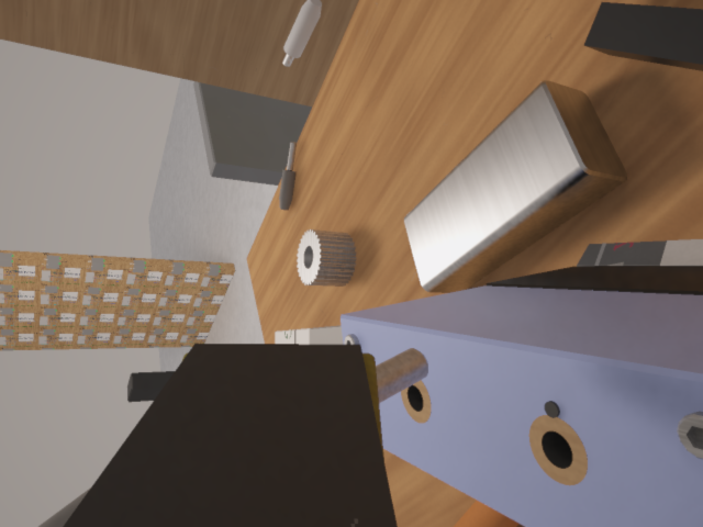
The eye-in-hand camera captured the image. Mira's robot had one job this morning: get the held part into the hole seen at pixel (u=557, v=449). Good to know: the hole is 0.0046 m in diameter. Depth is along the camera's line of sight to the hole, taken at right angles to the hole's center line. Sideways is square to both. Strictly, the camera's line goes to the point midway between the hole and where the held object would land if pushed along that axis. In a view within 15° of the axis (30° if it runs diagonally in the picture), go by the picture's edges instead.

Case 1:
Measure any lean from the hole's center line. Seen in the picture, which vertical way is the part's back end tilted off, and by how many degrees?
Down, 11°
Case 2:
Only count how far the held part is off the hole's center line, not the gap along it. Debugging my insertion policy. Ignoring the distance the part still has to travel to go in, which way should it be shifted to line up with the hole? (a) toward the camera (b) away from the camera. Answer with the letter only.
a
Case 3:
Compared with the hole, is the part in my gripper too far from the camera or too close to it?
It's too far from the camera.
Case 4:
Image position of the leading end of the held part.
[420, 361]
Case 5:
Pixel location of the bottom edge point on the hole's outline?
[565, 468]
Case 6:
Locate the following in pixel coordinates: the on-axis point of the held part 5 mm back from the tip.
[389, 377]
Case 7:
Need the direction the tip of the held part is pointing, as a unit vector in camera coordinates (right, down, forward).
[0.80, -0.30, 0.51]
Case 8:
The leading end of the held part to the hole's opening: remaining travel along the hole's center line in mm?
12.5 mm
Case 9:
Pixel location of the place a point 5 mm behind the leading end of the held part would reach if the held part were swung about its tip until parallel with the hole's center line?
[386, 370]
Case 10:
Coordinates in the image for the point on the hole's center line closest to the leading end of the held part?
[480, 482]
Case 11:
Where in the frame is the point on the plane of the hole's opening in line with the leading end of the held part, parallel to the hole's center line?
[494, 341]
